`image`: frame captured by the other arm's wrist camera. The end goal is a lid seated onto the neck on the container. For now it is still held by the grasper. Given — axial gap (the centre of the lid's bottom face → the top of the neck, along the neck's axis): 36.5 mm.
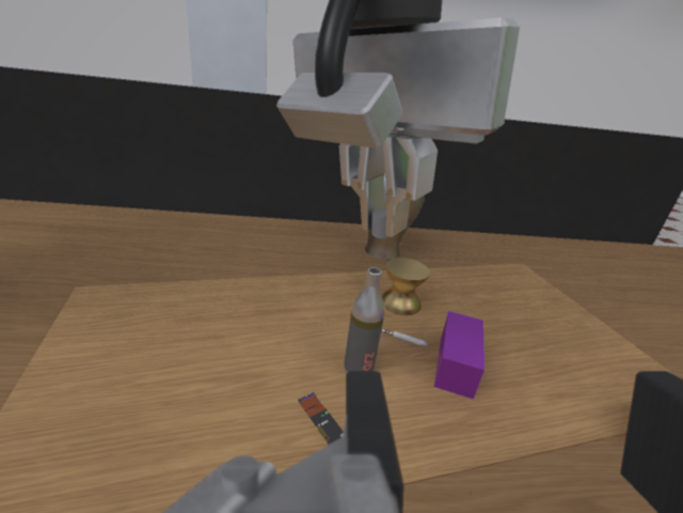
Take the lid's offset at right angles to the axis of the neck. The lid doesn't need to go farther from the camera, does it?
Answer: Yes, it does.
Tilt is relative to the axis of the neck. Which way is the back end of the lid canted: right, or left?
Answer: It's canted left.
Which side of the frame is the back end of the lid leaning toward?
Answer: Left
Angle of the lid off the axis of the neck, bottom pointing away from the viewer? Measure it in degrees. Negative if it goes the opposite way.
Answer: 2
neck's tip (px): (374, 270)
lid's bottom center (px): (382, 233)
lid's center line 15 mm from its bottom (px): (382, 216)
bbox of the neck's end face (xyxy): [367, 267, 381, 274]
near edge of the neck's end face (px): (374, 274)
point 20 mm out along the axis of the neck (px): (378, 249)
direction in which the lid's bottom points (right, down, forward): [0.03, 0.88, 0.48]
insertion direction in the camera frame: [-0.10, 0.88, 0.46]
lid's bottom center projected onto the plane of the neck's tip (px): (375, 273)
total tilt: 8°
